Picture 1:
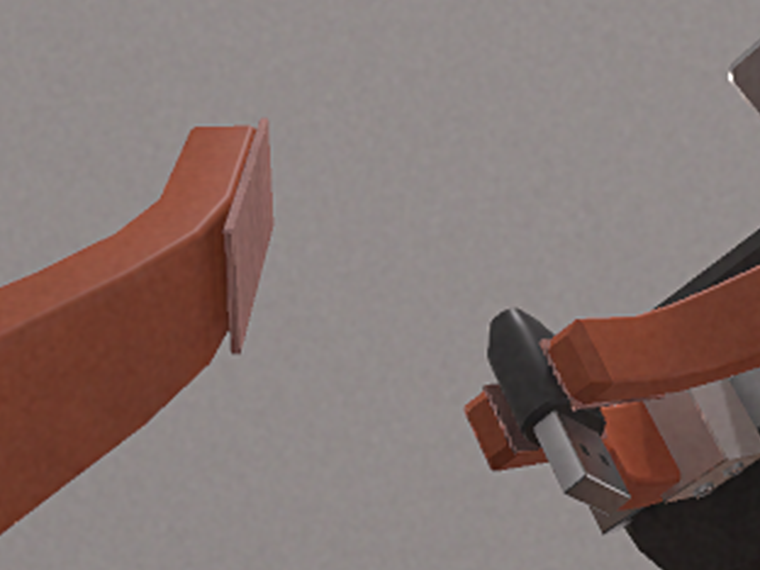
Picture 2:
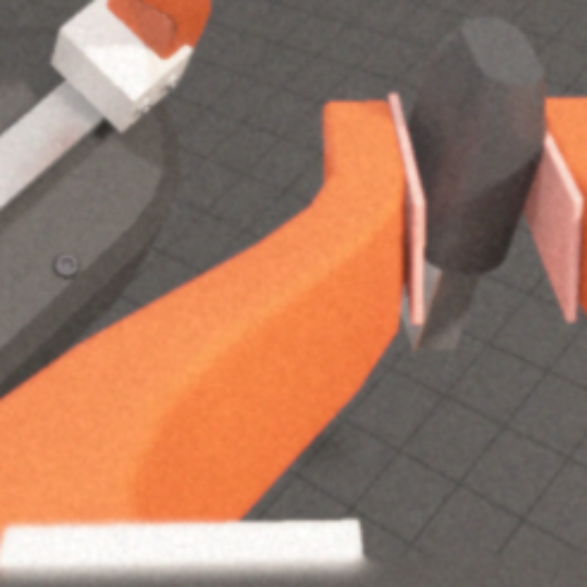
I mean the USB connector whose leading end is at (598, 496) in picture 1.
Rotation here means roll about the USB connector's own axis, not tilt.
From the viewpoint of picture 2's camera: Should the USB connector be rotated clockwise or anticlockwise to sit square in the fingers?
clockwise
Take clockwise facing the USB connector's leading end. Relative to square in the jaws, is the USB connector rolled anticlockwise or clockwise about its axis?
clockwise
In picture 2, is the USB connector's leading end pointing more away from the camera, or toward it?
away
